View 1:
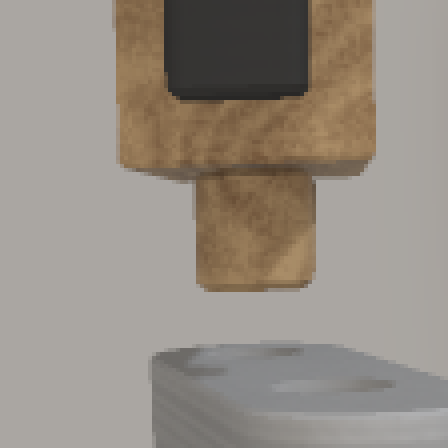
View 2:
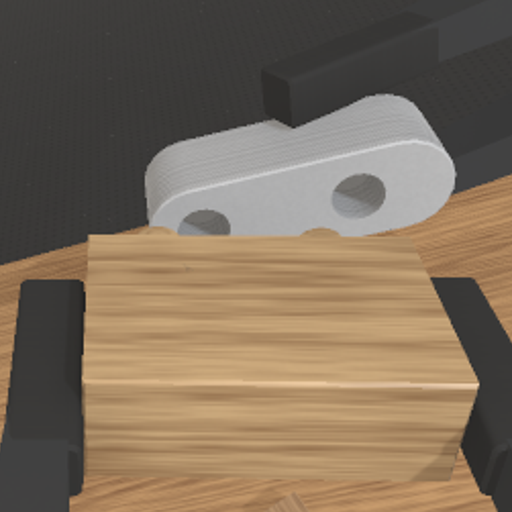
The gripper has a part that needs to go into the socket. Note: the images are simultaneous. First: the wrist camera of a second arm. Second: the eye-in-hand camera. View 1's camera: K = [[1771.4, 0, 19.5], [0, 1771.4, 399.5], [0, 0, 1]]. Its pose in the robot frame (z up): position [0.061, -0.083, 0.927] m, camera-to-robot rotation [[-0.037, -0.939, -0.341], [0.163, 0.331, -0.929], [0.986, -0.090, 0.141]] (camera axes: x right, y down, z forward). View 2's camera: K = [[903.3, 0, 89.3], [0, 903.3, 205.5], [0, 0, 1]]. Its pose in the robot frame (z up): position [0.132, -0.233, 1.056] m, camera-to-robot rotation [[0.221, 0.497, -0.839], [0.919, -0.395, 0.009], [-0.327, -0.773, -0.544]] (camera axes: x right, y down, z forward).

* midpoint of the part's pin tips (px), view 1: [261, 283]
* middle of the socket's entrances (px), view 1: [288, 367]
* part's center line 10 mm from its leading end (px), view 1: [259, 155]
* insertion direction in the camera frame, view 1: [0.05, 0.99, 0.12]
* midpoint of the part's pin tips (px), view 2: [237, 246]
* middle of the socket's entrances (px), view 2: [280, 214]
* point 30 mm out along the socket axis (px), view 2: [319, 339]
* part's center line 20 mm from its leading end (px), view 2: [253, 330]
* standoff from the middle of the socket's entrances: 6 mm
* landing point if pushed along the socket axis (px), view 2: [232, 225]
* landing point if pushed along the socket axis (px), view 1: [264, 358]
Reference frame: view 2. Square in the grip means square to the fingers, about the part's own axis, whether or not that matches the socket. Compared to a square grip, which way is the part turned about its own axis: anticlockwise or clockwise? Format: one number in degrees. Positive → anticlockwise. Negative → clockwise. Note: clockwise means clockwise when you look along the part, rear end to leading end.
0.0
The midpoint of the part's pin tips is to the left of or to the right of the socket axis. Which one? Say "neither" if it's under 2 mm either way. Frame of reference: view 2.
left
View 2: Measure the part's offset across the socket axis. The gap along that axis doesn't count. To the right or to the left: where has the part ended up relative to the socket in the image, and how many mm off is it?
To the left, 8 mm
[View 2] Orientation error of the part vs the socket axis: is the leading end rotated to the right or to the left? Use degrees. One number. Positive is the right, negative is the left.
1.3
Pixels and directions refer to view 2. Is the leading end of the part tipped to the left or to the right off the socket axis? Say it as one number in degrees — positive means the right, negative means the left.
1.3
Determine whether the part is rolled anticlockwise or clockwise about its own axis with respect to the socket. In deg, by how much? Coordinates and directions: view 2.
clockwise, 15.1°
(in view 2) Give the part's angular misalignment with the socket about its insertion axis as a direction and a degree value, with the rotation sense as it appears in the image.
clockwise 15.1 deg
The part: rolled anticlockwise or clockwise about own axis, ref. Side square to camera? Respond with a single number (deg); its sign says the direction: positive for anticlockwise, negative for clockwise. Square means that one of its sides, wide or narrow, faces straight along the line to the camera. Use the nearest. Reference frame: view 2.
-13.1
